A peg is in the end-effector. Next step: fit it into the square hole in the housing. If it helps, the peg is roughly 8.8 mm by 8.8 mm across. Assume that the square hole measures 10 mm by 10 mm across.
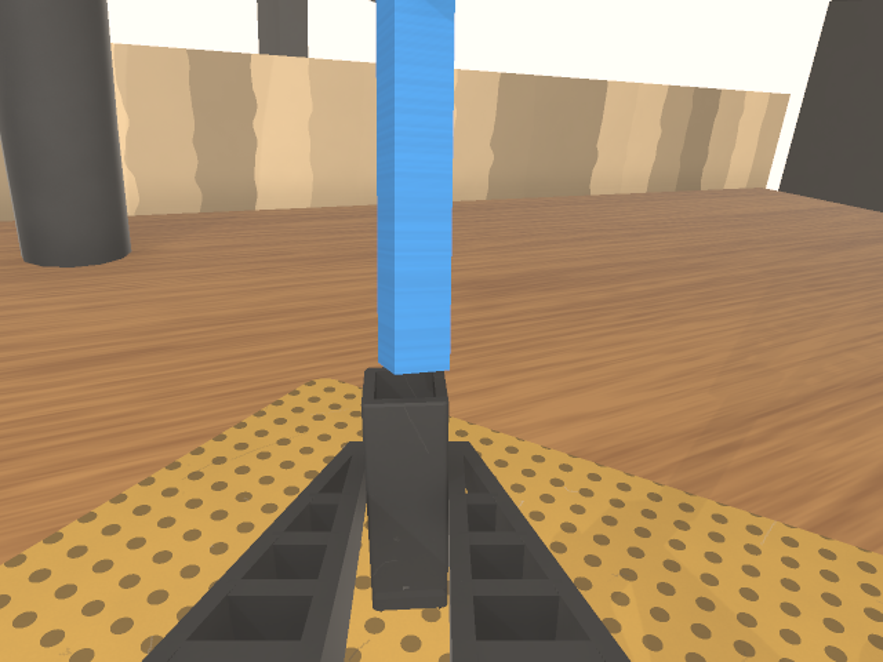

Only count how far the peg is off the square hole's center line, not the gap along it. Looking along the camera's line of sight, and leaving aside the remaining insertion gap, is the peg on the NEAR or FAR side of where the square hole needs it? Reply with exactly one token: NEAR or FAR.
NEAR

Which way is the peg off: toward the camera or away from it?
Toward the camera, 6 mm.

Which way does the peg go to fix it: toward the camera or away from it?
Away from the camera, 6 mm.

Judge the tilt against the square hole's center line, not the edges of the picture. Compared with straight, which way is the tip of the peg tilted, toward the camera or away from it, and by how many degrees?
Toward the camera, 12.9°

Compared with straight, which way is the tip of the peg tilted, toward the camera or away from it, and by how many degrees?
Toward the camera, 12.9°

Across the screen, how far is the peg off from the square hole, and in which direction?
1 mm to the right

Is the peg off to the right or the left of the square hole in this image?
The right
